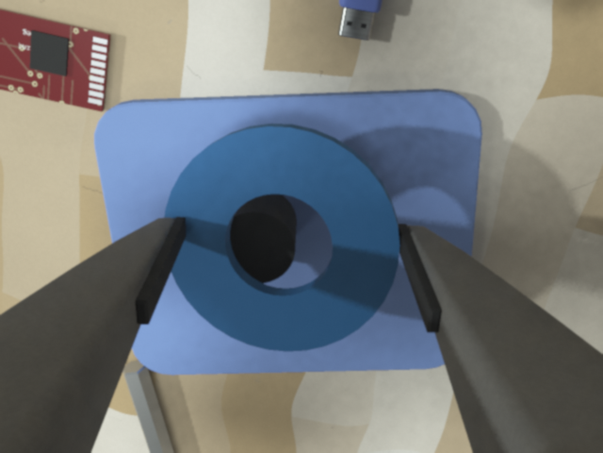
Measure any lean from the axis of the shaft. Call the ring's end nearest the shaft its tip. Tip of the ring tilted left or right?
Right

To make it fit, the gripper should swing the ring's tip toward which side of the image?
Left

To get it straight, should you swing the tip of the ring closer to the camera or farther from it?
closer

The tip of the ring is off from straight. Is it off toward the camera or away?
away

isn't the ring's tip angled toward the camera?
no

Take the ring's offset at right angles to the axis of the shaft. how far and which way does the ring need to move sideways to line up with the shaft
6 mm left

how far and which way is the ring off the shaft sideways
6 mm right

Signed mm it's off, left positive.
-6 mm

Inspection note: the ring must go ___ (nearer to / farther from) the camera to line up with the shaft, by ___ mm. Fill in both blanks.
Farther from, 7 mm

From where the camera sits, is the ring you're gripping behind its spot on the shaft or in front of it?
In front

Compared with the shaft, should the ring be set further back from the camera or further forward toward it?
Further back
